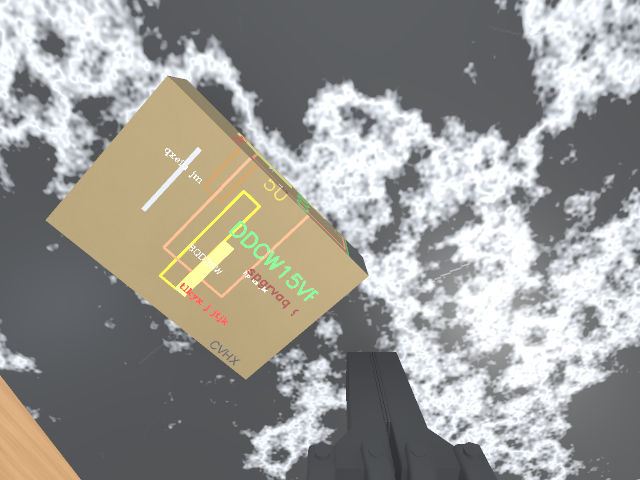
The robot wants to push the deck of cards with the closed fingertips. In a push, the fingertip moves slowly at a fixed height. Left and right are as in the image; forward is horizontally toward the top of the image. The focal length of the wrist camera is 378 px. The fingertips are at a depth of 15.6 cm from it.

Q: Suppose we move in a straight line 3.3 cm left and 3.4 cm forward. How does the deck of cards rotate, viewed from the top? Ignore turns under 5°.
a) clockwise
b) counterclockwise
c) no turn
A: c
